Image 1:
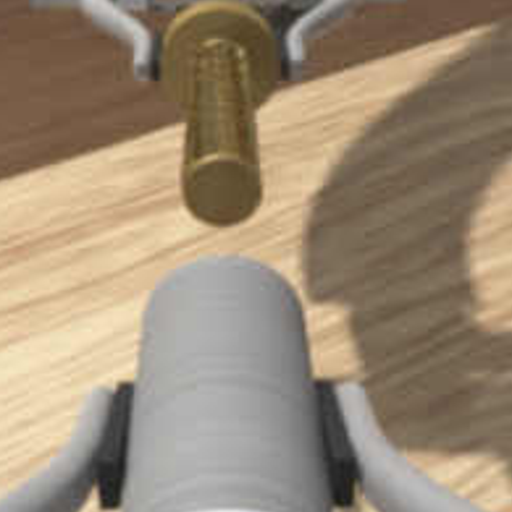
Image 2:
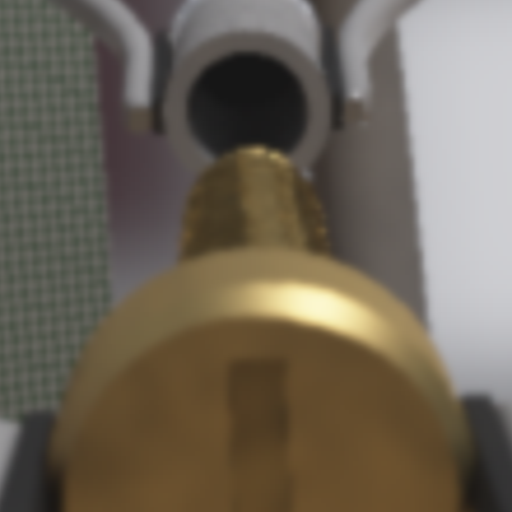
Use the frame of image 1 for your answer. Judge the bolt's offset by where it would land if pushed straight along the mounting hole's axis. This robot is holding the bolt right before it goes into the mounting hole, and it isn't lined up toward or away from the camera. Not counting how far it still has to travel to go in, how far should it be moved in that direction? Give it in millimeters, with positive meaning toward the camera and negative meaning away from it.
+2.8 mm
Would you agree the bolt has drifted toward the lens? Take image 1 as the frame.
No
